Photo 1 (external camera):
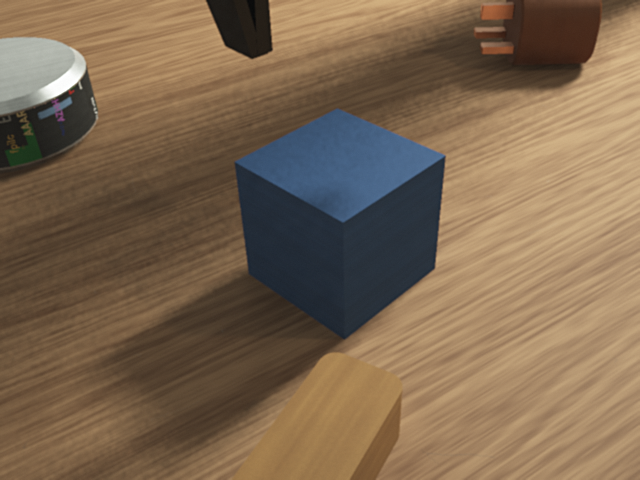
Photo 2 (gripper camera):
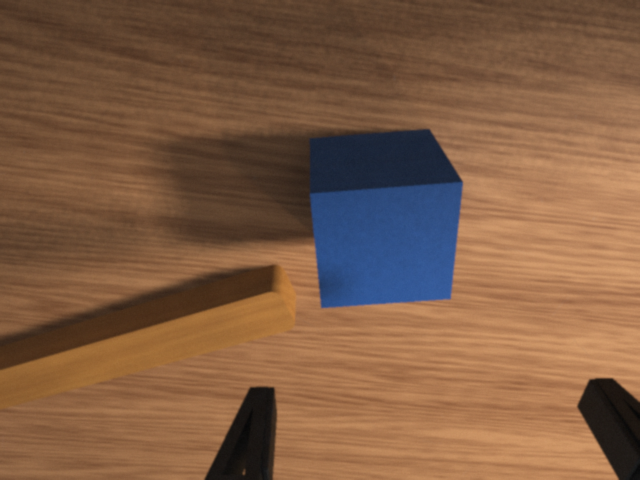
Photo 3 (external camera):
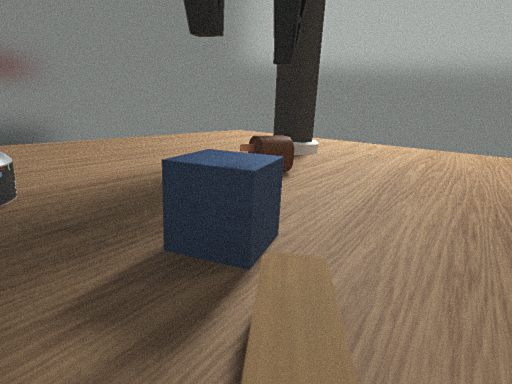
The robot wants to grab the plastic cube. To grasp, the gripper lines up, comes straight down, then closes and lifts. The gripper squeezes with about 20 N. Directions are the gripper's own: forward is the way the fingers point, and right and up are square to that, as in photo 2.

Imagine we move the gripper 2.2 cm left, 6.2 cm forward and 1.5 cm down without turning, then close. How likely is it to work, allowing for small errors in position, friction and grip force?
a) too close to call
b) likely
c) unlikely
c

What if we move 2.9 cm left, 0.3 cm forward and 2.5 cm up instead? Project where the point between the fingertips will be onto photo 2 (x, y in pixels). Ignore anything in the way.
[319, 322]
